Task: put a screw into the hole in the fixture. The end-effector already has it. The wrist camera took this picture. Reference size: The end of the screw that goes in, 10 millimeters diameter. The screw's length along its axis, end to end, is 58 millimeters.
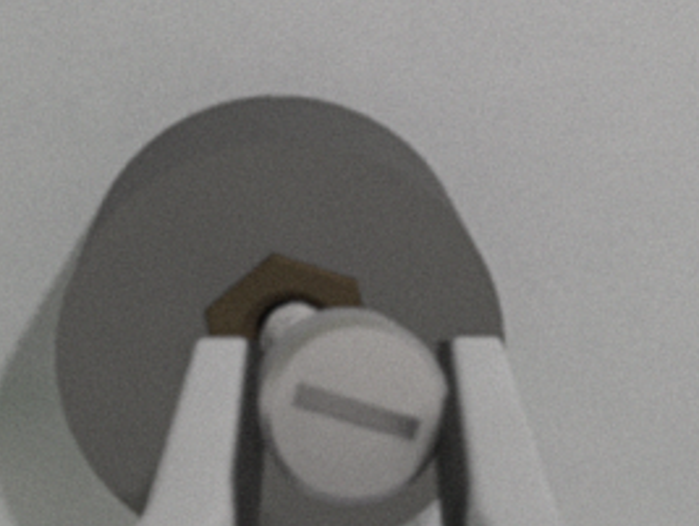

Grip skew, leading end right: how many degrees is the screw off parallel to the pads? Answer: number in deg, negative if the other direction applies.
-8

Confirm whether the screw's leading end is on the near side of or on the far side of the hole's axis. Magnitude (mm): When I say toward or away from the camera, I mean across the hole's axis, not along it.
5 mm to the near side

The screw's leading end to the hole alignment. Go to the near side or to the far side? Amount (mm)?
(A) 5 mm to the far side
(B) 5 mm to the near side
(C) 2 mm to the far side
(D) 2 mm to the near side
A

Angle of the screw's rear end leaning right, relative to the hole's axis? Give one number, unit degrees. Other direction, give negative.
5

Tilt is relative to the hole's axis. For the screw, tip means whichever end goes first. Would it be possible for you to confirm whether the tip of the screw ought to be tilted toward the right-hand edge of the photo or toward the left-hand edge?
It ought to be tilted toward the right-hand edge.

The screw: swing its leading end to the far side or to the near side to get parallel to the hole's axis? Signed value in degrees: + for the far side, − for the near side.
-13

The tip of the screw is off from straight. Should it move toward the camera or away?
toward
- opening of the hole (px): (290, 338)
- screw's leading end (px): (295, 338)
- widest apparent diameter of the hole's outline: 75 px
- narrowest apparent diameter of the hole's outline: 69 px
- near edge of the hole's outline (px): (287, 303)
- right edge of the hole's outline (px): (327, 335)
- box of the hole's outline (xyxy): [252, 303, 327, 373]
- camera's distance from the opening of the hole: 20.3 cm
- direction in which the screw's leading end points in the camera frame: [-0.16, -0.06, 0.99]
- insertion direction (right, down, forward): [-0.08, -0.29, 0.95]
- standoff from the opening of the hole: 12 mm
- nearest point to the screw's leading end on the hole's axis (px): (292, 368)
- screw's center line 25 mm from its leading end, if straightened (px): (302, 410)
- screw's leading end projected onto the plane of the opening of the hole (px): (293, 310)
